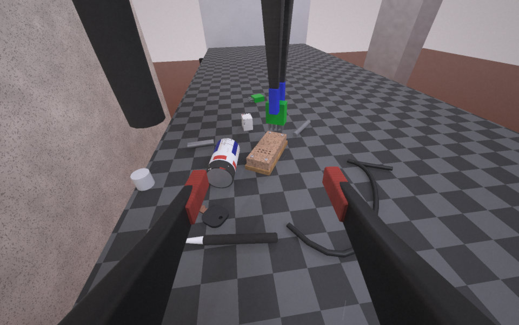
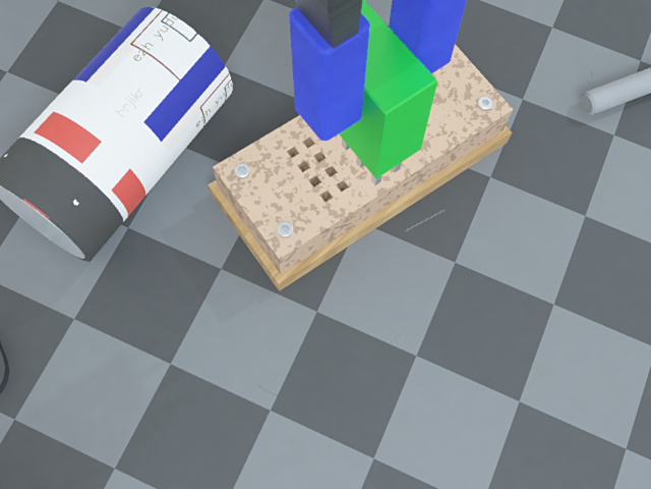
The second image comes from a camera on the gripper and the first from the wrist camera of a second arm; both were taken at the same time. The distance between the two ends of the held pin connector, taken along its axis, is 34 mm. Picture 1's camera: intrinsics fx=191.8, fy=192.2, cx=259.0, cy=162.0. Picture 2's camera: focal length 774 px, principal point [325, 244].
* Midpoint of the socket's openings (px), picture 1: [263, 151]
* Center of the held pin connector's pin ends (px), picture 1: [276, 129]
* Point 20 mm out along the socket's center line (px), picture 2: [319, 129]
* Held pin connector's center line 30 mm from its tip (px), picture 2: [371, 66]
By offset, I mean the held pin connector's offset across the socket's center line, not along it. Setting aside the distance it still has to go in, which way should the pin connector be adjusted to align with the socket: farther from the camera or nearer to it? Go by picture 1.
Farther
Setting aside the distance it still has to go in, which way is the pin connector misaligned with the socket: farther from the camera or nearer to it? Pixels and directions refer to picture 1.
Nearer
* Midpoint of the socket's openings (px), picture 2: [317, 168]
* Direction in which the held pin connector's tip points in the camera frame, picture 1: [0.05, 0.78, 0.63]
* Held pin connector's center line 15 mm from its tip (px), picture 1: [276, 117]
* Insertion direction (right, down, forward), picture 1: [0.02, 0.78, 0.62]
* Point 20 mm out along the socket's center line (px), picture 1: [263, 138]
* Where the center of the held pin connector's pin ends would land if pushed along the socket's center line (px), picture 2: [353, 216]
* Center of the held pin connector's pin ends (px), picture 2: [363, 148]
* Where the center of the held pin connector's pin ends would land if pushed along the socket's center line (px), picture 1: [275, 153]
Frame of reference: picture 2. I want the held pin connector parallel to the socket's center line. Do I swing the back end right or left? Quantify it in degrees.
Right, 1°
